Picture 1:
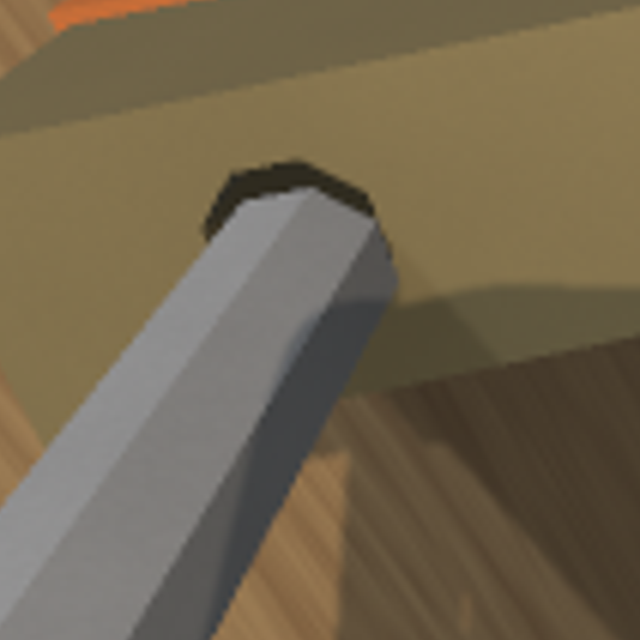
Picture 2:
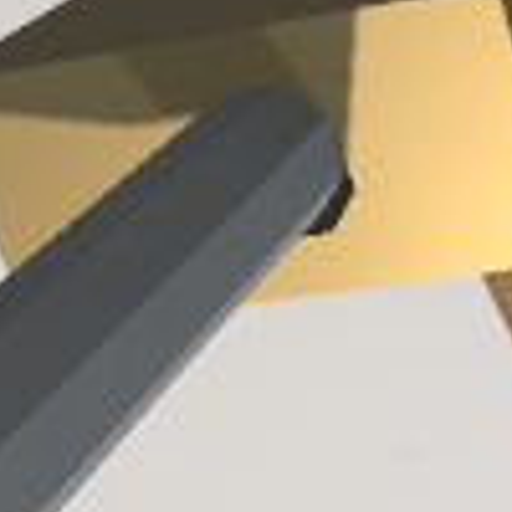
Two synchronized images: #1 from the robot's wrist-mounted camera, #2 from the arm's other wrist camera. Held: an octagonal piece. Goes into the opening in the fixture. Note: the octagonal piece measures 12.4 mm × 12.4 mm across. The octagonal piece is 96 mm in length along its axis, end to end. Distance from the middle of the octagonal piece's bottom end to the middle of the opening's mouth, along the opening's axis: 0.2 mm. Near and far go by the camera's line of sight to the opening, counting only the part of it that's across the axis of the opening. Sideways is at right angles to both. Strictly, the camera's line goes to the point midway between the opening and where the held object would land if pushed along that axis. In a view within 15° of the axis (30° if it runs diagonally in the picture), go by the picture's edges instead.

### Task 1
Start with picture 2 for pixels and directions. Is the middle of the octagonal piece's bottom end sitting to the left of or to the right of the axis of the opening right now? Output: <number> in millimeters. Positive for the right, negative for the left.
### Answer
-1.8
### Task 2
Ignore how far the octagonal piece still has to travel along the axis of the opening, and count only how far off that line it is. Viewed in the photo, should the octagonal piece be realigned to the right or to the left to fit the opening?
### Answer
Right
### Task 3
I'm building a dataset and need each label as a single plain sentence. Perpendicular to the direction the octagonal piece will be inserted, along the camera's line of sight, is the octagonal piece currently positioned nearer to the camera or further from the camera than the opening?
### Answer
It is positioned nearer to the camera.
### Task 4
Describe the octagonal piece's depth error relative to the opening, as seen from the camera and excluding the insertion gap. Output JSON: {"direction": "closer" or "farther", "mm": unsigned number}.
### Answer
{"direction": "closer", "mm": 1.1}
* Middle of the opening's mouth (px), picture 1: (297, 242)
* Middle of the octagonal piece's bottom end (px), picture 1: (308, 268)
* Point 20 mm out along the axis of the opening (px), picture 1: (220, 356)
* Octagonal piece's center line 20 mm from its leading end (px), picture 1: (232, 384)
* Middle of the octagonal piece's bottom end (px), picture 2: (274, 153)
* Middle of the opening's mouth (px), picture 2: (282, 173)
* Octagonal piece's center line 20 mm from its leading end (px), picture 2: (171, 254)
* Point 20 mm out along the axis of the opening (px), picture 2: (182, 276)
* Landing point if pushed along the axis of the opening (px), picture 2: (274, 152)
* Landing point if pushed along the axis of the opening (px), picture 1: (308, 267)
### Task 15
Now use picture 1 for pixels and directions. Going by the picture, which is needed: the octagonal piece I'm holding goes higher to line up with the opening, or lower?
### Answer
higher
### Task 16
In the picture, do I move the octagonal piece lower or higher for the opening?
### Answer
Move it higher in the picture.
